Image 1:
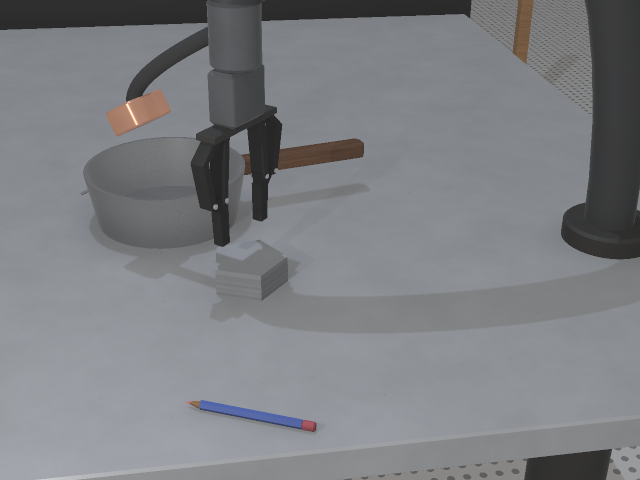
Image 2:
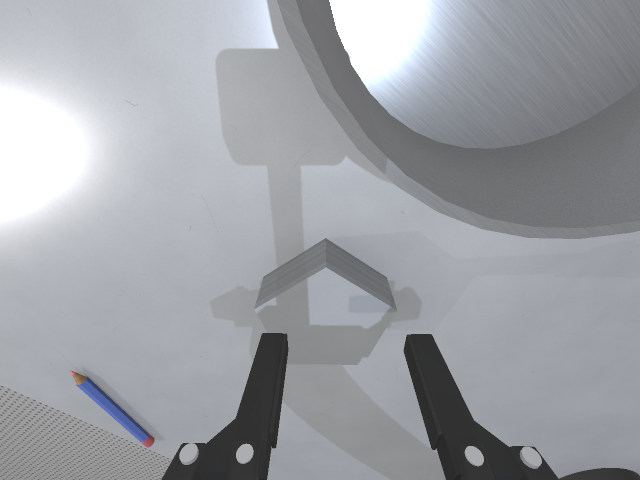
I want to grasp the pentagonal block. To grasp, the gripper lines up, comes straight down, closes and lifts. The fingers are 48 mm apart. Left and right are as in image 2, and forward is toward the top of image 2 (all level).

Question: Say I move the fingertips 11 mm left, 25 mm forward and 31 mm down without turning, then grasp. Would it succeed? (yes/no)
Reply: no

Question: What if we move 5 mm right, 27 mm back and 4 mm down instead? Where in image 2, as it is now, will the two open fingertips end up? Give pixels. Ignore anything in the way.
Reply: [301, 374] and [403, 375]

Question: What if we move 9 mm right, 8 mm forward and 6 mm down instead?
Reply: [310, 316] and [426, 316]
